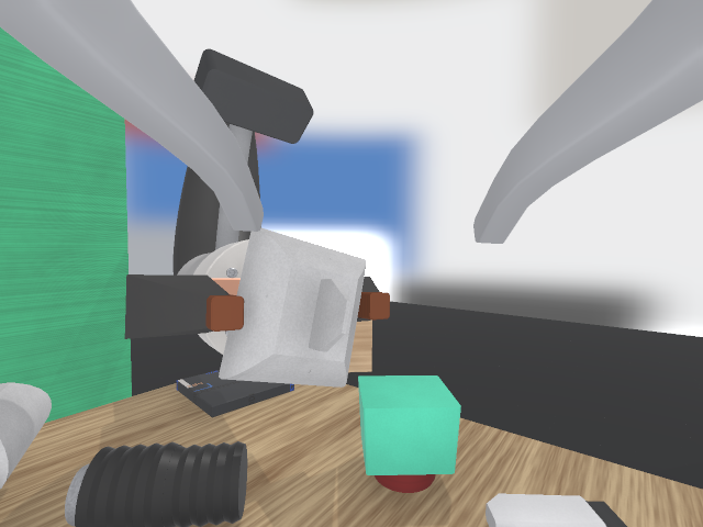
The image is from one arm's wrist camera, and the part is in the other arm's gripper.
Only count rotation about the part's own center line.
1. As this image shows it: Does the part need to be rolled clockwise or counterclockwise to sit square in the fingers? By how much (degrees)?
counterclockwise, 12°
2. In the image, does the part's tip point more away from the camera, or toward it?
toward
